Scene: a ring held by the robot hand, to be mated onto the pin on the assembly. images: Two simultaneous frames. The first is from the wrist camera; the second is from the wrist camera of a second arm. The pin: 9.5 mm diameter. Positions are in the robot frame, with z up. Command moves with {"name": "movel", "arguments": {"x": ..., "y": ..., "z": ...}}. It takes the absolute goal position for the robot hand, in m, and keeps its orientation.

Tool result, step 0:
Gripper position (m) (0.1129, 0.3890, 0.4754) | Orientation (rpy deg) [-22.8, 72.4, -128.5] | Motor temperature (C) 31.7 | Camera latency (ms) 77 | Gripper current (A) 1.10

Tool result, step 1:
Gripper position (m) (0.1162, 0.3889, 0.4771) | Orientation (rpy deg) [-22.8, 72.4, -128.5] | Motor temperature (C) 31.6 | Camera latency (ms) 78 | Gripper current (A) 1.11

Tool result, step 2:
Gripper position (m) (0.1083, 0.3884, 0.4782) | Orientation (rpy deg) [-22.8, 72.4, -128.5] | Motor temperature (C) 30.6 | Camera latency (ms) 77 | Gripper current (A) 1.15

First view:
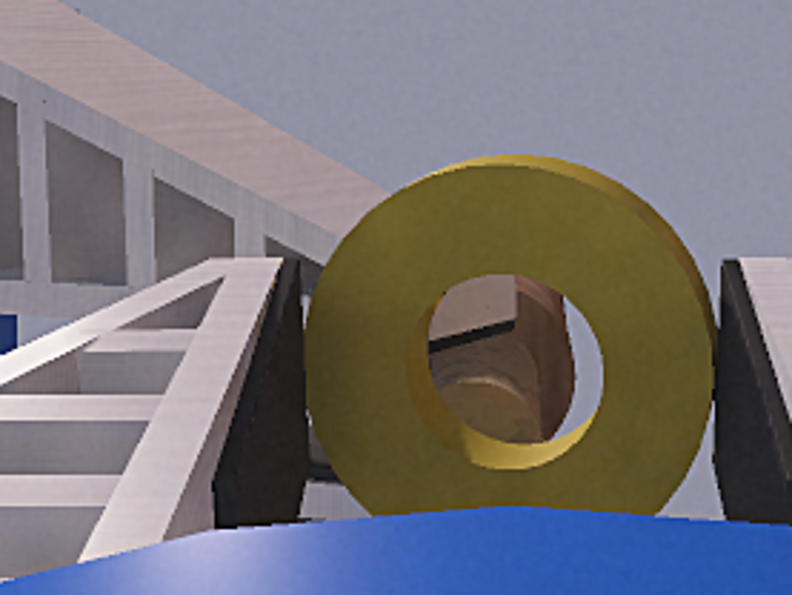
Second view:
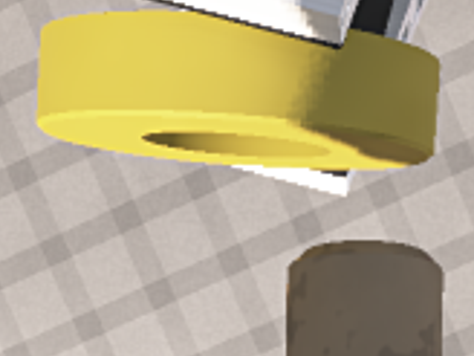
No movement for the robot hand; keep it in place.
{"name": "movel", "arguments": {"x": 0.1083, "y": 0.3884, "z": 0.4782}}
